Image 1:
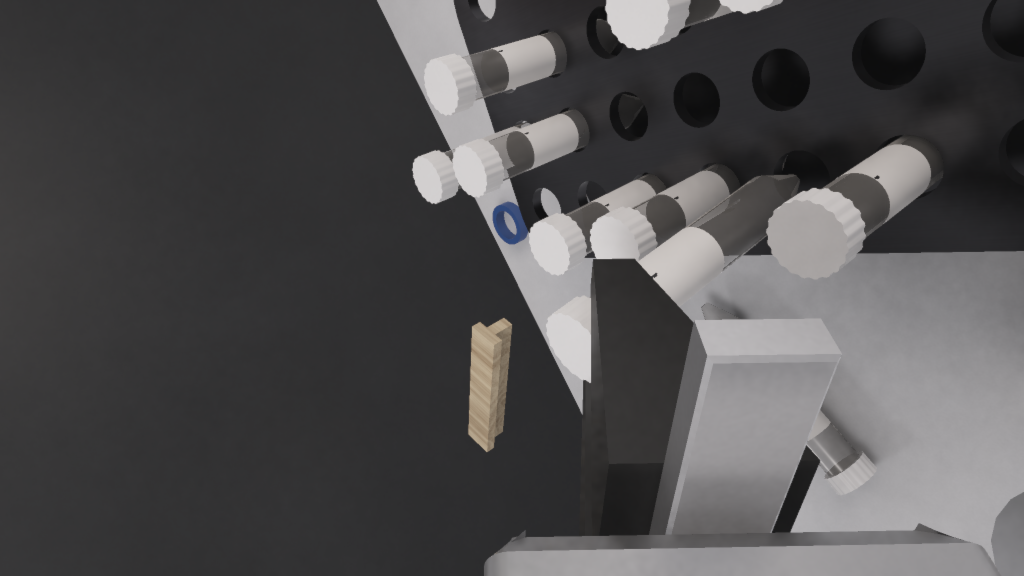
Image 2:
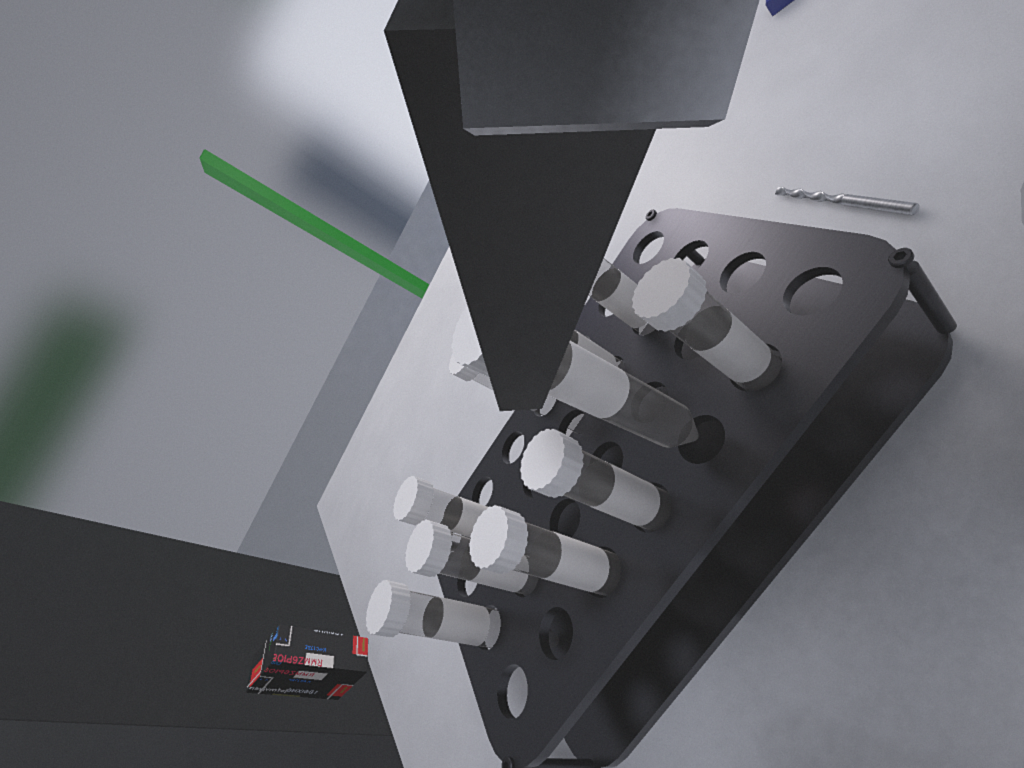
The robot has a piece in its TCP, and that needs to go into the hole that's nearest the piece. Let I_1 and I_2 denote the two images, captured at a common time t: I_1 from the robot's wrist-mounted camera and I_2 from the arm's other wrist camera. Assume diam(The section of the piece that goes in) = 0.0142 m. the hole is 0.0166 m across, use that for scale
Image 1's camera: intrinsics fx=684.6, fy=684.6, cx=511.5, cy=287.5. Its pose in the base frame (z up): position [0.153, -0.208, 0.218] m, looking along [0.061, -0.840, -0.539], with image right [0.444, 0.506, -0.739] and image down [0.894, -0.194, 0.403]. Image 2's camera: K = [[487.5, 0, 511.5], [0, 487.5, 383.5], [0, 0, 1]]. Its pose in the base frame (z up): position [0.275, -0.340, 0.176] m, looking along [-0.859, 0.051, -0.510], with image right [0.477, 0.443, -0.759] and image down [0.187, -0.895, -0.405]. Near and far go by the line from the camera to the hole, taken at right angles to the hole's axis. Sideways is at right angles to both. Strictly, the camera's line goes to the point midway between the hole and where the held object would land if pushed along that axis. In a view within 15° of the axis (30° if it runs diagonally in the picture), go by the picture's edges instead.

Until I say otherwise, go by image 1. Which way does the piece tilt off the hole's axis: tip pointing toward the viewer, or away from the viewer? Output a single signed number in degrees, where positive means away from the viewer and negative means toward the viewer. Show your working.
Tip at (793, 180)
50 mm back along its center line: (682, 265)
If it were straight, that would be at (684, 247)
The difference has a component of 12.2 px away from the viewer
At about 3.09 px/mm, that's 12.2 / 3.09 = 3.9 mm
Its tail end leans asin(3.9 / 50) = 4° that way, so its tip points toward the viewer
=> -4
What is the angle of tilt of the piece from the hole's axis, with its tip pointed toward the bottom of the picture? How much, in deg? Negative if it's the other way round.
-4
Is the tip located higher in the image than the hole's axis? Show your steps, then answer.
Tip at (793, 180), hole at (800, 179)
Gap along the axis ≈ 2.9 mm
Pushed straight in, it lands at (799, 177)
Its miss has a component of 2.7 px toward the top of the picture
Scale that way ≈ 3.61 px/mm
Offset = 2.7 / 3.61 = 0.7 mm
=> yes
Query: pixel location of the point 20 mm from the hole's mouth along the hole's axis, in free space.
(761, 203)
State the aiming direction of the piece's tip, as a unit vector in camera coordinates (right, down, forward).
[0.73, -0.49, 0.48]
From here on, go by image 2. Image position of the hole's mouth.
(700, 439)
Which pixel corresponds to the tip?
(693, 435)
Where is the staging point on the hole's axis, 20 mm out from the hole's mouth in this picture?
(663, 415)
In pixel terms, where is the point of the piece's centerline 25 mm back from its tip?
(647, 412)
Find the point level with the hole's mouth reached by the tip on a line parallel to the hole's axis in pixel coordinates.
(698, 439)
